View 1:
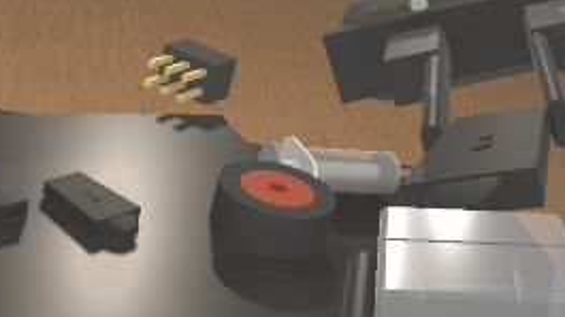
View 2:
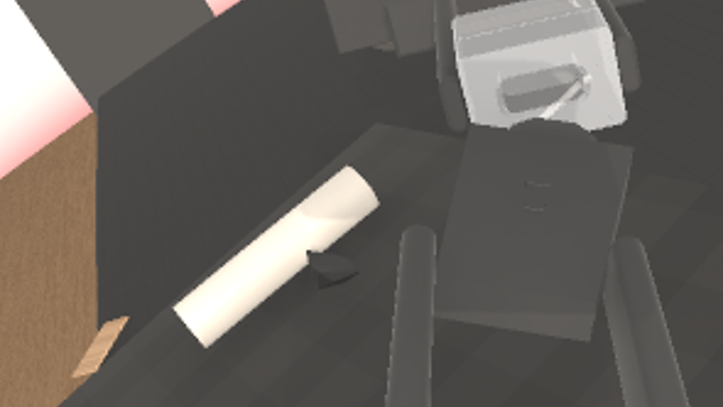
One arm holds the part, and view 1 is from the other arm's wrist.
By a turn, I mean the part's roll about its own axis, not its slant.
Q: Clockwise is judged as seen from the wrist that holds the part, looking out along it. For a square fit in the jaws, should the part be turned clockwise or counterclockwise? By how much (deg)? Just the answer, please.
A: 0°
